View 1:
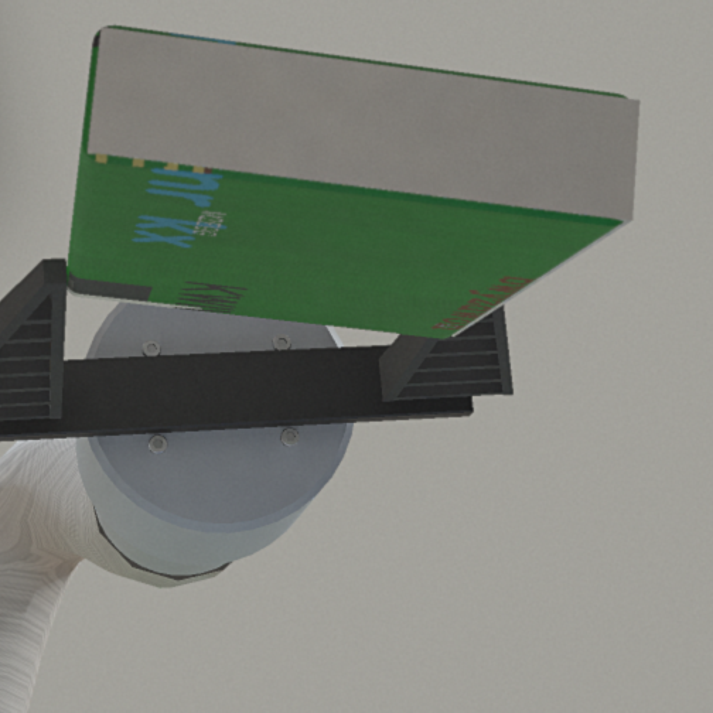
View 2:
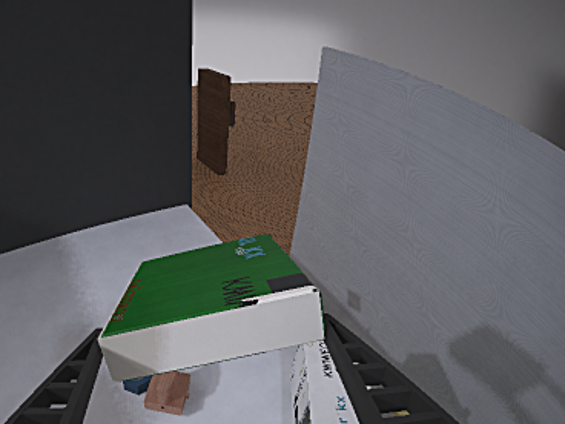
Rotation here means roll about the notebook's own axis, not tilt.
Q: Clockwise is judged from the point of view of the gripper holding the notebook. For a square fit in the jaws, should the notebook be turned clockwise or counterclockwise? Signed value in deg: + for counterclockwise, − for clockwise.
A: -9
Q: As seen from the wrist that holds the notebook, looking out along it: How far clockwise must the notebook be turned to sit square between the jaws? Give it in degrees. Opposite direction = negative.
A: 9
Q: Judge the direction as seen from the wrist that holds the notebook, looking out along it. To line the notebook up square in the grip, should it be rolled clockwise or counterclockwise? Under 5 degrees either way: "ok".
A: clockwise
